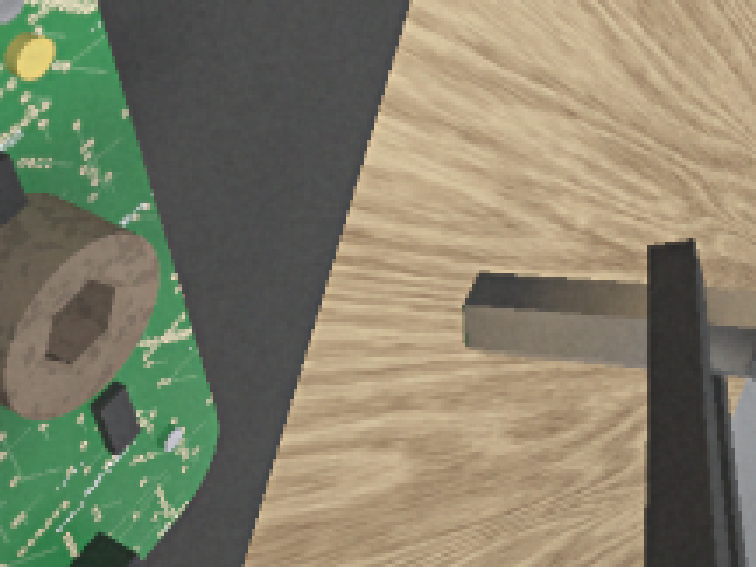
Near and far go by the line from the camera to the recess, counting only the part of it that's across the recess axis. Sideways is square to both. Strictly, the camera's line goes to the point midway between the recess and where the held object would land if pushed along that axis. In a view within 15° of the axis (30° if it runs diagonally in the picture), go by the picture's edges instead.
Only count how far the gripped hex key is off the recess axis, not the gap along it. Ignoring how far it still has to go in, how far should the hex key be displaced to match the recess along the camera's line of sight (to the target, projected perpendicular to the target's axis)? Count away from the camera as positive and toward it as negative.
-11.8 mm
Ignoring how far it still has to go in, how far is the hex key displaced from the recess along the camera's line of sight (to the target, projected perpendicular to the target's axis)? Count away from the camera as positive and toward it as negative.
+11.8 mm
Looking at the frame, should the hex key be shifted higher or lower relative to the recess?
Lower
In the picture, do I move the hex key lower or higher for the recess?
Move it lower in the picture.
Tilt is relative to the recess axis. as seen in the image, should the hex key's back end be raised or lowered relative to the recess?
it should be lowered.
